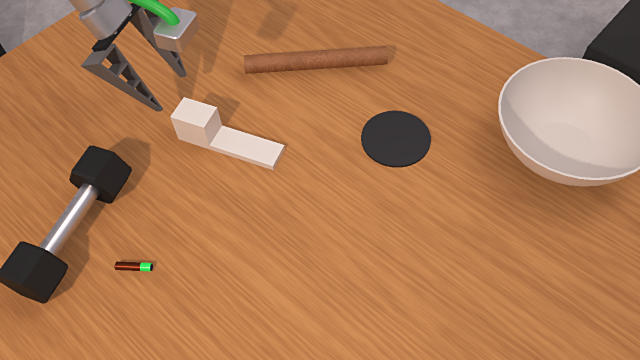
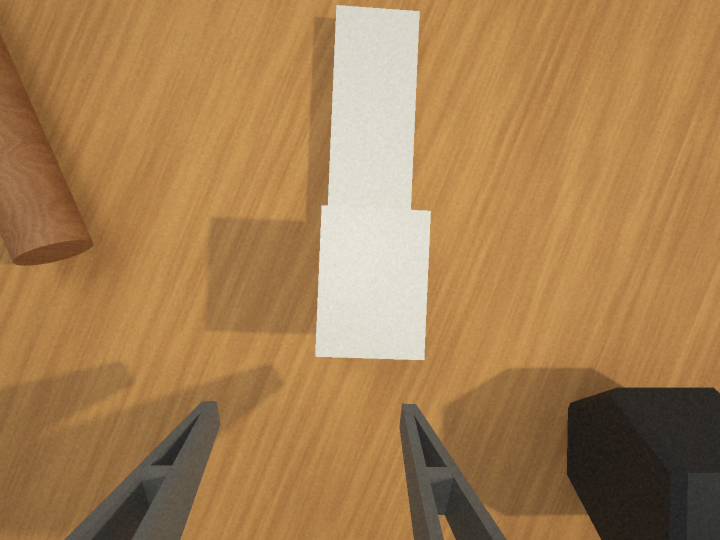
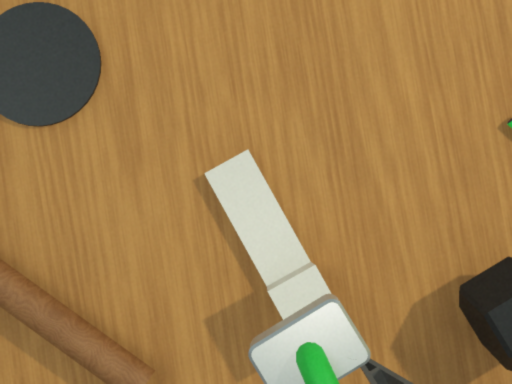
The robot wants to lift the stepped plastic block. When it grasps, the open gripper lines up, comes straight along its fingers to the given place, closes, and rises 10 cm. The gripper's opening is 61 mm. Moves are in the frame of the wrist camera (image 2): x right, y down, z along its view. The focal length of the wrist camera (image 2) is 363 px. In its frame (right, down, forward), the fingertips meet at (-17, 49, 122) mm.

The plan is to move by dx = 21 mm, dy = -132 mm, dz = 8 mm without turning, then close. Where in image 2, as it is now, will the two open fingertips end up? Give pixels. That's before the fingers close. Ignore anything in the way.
(285, 30) and (455, 40)

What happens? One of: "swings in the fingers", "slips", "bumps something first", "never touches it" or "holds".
never touches it
